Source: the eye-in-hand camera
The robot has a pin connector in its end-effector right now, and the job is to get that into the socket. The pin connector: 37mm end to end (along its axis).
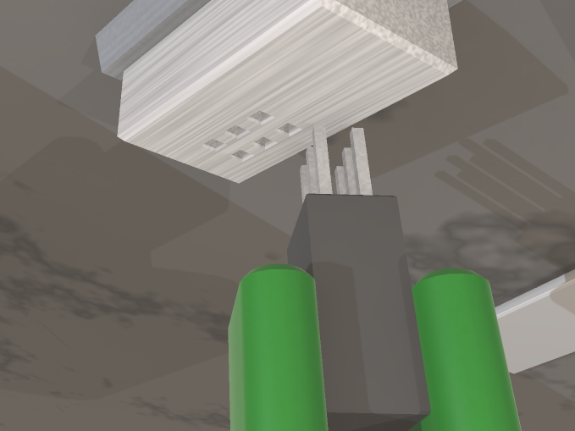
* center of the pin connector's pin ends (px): (330, 150)
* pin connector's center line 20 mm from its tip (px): (345, 286)
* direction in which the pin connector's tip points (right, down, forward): [0.02, -0.83, 0.55]
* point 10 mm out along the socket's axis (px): (250, 202)
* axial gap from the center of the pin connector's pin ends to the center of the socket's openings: 0.0017 m
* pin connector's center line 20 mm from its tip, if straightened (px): (338, 289)
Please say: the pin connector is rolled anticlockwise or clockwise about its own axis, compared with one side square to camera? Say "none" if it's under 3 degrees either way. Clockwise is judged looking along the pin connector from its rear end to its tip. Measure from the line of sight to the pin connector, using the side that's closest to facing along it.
clockwise
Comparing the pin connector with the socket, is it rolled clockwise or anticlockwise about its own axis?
anticlockwise
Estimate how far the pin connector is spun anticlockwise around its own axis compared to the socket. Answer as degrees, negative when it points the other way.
34
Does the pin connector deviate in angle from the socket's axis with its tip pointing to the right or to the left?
left
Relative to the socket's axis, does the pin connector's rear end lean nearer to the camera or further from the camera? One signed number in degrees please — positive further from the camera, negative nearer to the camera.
-3
